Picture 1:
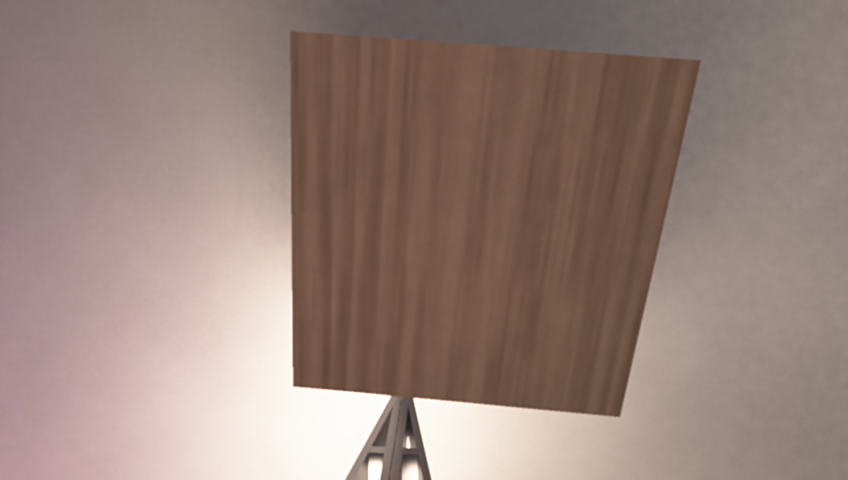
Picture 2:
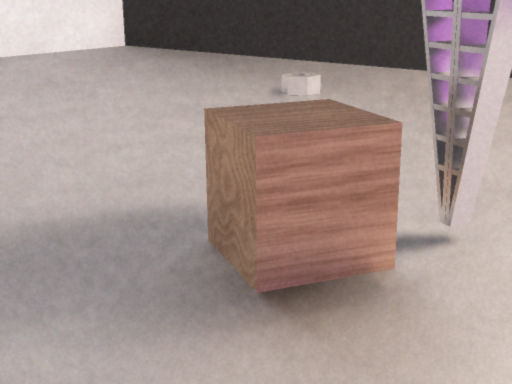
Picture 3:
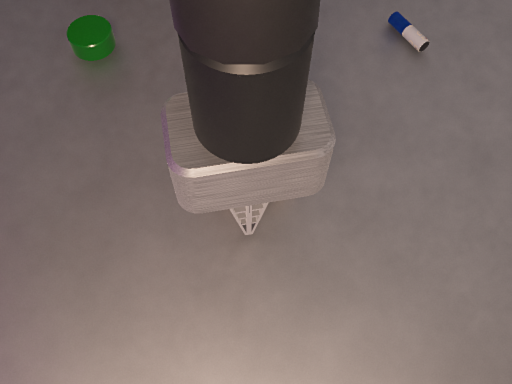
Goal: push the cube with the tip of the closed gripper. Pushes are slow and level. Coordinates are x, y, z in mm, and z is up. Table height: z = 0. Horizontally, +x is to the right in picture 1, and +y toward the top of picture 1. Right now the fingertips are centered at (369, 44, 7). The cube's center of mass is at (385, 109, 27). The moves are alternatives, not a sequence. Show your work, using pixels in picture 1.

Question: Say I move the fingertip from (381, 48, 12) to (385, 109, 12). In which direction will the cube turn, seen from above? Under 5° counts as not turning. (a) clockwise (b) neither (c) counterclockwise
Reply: Center of mass: (462, 212)
Path: (439, 408) to (459, 199)
The line of the push goes through the center of mass.
That leaves almost no lever to turn it.
Answer: b

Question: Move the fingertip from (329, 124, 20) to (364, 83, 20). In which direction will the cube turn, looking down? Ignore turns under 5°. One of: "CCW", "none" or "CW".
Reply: Center of mass: (462, 212)
Path: (217, 137) to (371, 307)
Looking along the push, its line passes 33 mm right of the center of mass.
Pushing on the right turns it counterclockwise.
Answer: CCW
